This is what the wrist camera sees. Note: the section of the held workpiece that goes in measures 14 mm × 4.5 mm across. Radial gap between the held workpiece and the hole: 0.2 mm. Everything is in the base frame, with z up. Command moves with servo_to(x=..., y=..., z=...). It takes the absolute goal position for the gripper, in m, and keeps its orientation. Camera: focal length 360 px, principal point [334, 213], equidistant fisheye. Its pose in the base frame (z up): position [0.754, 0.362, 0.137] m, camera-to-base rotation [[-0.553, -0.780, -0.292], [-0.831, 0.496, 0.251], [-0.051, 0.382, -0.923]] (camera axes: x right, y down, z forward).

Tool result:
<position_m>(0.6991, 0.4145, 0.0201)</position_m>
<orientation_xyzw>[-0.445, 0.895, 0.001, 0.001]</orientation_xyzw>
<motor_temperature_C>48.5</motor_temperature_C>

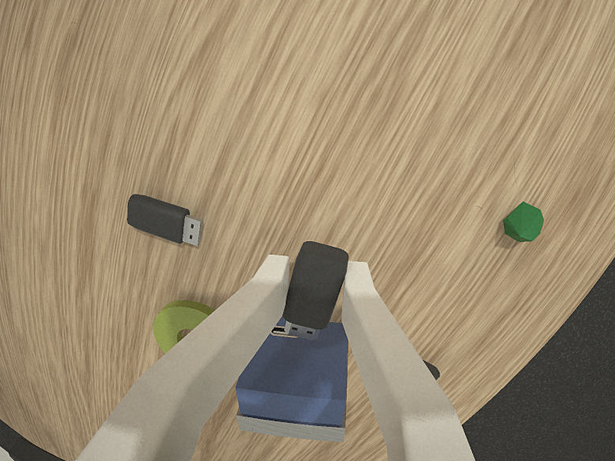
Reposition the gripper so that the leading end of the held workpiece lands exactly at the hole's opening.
servo_to(x=0.6950, y=0.4286, z=0.0066)
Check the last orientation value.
[-0.445, 0.895, 0.001, 0.001]
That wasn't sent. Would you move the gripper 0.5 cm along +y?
servo_to(x=0.6991, y=0.4195, z=0.0201)
